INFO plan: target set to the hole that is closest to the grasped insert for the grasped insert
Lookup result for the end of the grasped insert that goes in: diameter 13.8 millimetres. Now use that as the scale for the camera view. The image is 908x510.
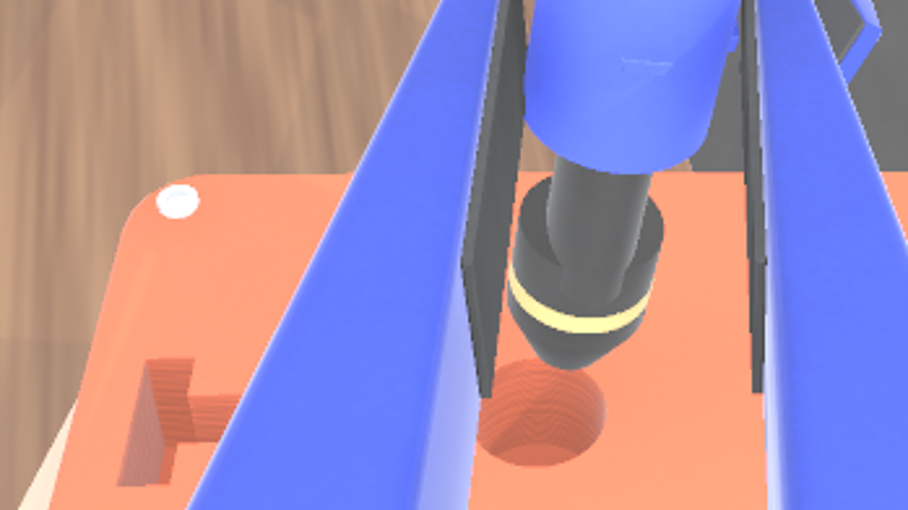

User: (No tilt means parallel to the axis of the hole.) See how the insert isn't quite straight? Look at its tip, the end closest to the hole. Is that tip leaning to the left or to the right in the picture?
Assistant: Left
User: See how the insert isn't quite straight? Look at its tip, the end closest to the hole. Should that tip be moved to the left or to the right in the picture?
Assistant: Right
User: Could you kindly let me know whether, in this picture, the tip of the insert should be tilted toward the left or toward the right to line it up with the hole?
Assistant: The tip should be tilted toward the right.
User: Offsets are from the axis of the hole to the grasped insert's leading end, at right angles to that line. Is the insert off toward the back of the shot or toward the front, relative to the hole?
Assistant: Toward the back
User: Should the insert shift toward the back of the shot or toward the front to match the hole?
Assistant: Toward the front
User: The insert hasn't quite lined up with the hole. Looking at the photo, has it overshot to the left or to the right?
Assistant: It has overshot to the right.
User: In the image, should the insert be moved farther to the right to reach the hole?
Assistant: No
